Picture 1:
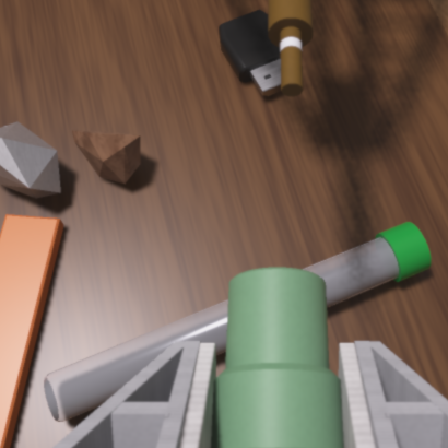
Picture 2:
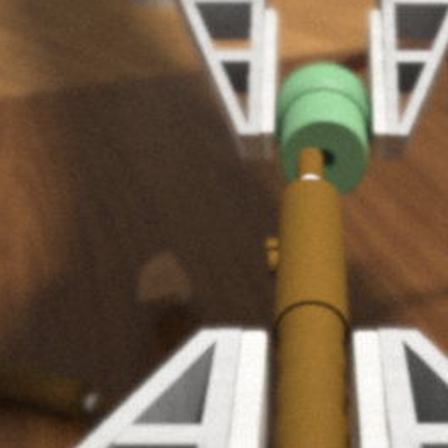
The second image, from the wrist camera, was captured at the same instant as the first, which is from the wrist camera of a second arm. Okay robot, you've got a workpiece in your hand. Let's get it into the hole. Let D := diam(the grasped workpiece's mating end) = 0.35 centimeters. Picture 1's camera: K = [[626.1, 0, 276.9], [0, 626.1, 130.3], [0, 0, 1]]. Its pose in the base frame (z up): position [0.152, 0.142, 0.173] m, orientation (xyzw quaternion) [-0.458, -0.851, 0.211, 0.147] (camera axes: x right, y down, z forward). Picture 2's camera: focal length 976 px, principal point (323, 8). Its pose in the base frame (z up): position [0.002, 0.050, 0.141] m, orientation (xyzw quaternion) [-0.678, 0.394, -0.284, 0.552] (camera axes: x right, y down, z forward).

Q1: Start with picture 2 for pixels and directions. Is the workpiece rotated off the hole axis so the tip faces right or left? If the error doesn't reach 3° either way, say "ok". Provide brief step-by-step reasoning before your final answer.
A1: Tip at (309, 158)
50 mm back along its center line: (311, 434)
If it were straight, that would be at (308, 403)
The difference has a component of 2.4 px right
At about 11.81 px/mm, that's 2.4 / 11.81 = 0.2 mm
Its rear end leans asin(0.2 / 50) = 0° that way
Final answer: ok
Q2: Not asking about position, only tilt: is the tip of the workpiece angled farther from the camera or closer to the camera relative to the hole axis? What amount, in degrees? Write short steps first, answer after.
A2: Tip at (309, 158)
50 mm back along its center line: (311, 434)
If it were straight, that would be at (308, 403)
The difference has a component of 31.5 px farther from the camera
At about 10.09 px/mm, that's 31.5 / 10.09 = 3.1 mm
Its rear end leans asin(3.1 / 50) = 4° that way, so its tip points closer to the camera
Final answer: 4° closer
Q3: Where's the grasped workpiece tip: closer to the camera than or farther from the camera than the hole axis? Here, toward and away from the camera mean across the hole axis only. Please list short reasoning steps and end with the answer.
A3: Picture 2: tip at (309, 158), hole at (324, 159)
Picture 1: tip at (292, 90), hole at (277, 282)
Let g be the gap along the axis, d the offset away from picture 2's camera, and s the offset to the right in picture 2
s ≈ -2.1 mm
In picture 2 it looks -0.2 mm out along the axis: 0.41 g + 0.91 d + 0.01 s = -0.2
In picture 1 it looks 29.2 mm out along the axis: 0.95 g - 0.31 d + 0.01 s = 29.2
Solving: g = 26.8 mm, d = -12.3 mm
Final answer: closer
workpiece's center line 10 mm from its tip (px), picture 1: (290, 43)
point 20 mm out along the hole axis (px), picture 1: (277, 165)
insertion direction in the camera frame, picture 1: [0.00, 0.85, -0.53]
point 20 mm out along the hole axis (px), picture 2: (325, 217)
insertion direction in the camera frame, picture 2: [-0.01, -0.26, 0.96]
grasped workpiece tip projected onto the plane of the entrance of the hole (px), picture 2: (310, 89)
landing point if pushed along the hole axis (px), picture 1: (294, 253)
